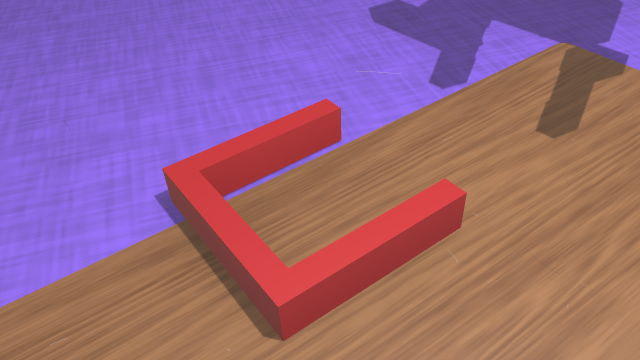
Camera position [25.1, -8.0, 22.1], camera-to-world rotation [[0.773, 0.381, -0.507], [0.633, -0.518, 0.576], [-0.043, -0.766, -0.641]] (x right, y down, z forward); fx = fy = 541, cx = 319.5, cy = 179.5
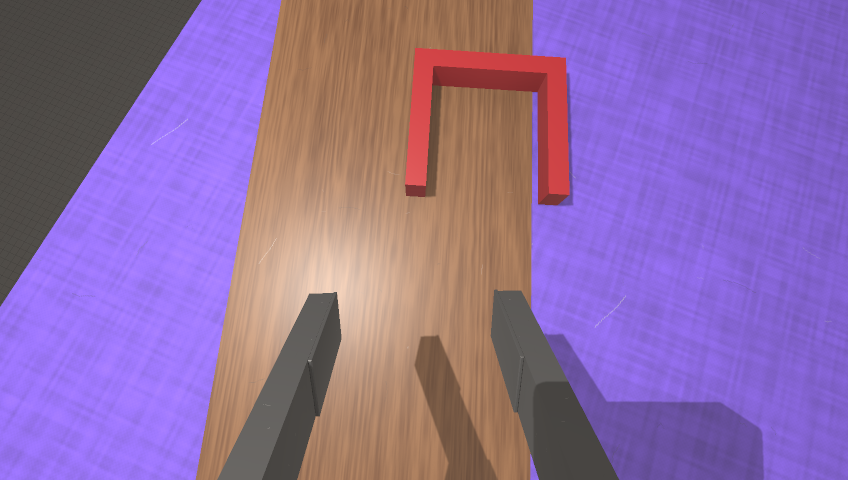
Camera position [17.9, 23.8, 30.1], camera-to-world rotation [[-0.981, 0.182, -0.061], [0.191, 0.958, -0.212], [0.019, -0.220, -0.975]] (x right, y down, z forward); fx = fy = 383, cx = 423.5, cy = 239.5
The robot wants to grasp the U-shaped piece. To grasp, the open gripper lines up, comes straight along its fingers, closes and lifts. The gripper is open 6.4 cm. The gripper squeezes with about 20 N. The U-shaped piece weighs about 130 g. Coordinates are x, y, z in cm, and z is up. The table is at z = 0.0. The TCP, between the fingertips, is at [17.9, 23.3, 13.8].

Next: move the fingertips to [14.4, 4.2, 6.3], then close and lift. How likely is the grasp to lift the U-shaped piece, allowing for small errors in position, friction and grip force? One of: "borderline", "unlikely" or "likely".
unlikely

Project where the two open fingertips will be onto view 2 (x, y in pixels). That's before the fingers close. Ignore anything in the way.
[369, 43] and [458, 43]
